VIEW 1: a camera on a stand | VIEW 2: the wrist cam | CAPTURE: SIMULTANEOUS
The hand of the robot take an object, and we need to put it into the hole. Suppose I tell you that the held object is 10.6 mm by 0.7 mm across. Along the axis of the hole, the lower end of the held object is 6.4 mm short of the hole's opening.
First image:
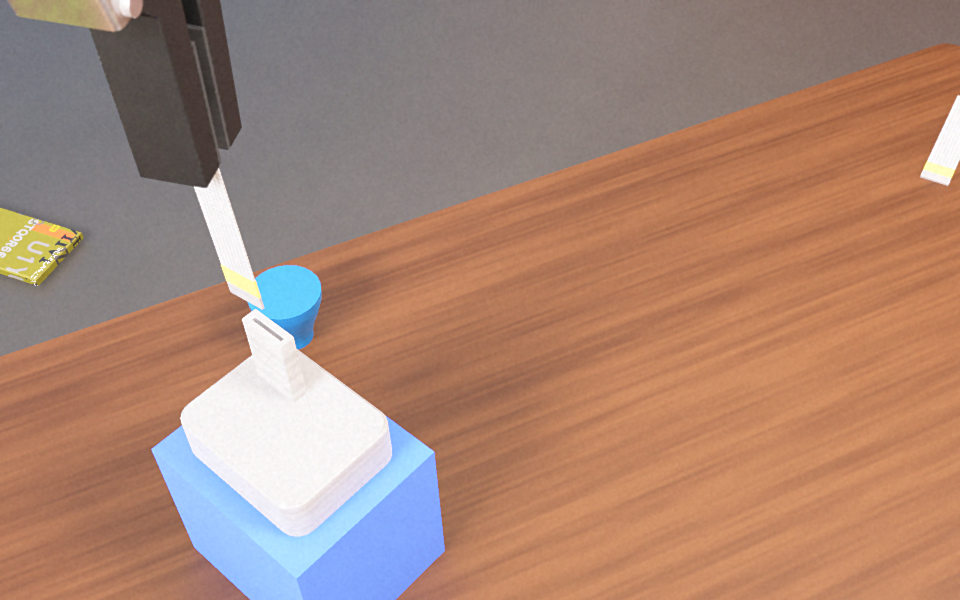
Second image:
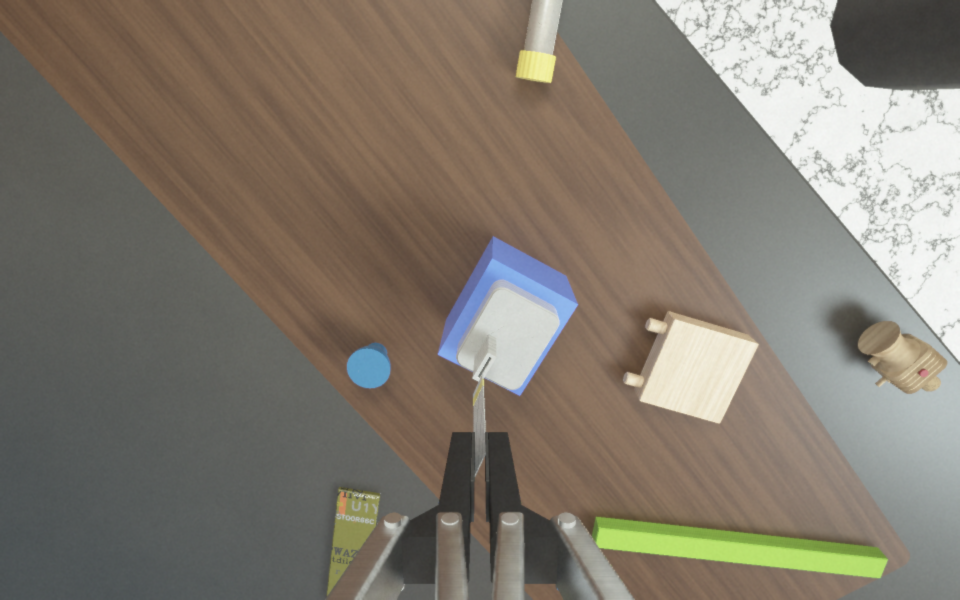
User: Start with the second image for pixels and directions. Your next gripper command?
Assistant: Swing the object's rear end 2° left, pivoting on its tip. Roll it 7° clockwise, as seen from its rear end. Shift the object 2.3 mm right and 5.1 mm toward the camera. Then push it straight in.
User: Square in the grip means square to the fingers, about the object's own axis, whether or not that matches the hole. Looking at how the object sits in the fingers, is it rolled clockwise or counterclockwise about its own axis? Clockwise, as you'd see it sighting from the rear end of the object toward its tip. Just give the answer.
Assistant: clockwise
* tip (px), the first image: (247, 299)
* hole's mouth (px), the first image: (267, 328)
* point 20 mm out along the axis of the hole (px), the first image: (252, 270)
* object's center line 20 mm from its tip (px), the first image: (228, 242)
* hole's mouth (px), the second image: (484, 367)
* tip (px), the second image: (478, 384)
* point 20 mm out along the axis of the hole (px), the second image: (483, 388)
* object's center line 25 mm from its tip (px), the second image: (479, 414)
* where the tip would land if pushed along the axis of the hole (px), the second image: (478, 378)
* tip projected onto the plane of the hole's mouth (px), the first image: (252, 317)
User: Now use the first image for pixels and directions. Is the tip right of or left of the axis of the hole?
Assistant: left
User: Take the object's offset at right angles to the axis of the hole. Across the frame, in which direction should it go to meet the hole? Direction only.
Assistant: right
